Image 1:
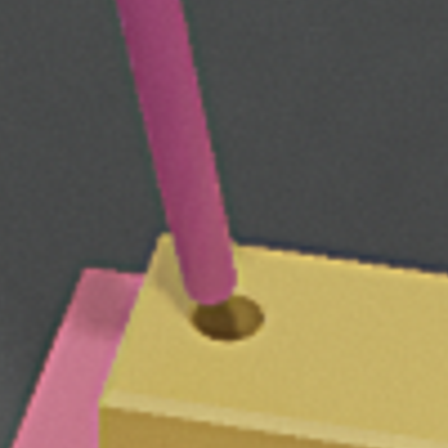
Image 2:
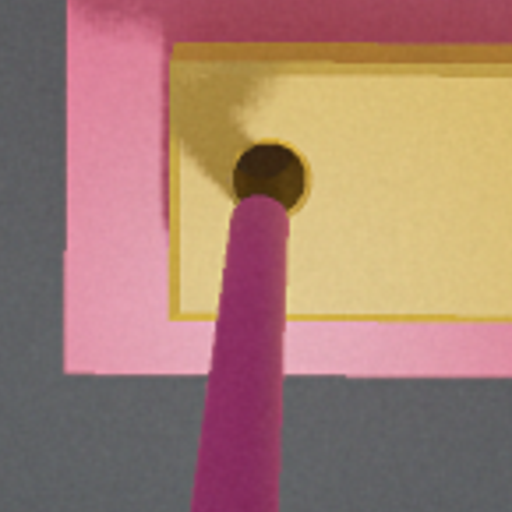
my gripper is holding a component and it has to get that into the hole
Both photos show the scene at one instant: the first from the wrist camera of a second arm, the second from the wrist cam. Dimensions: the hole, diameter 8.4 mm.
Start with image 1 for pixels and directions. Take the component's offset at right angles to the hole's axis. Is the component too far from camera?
No

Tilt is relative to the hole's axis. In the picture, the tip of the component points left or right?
right

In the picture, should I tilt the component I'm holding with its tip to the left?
Yes

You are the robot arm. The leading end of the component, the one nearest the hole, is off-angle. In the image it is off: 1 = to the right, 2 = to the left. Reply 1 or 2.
1

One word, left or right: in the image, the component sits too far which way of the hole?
left

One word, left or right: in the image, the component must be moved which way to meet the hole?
right

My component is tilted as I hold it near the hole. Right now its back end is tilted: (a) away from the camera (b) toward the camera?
b

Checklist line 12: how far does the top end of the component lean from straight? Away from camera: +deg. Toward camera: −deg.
-11.6°
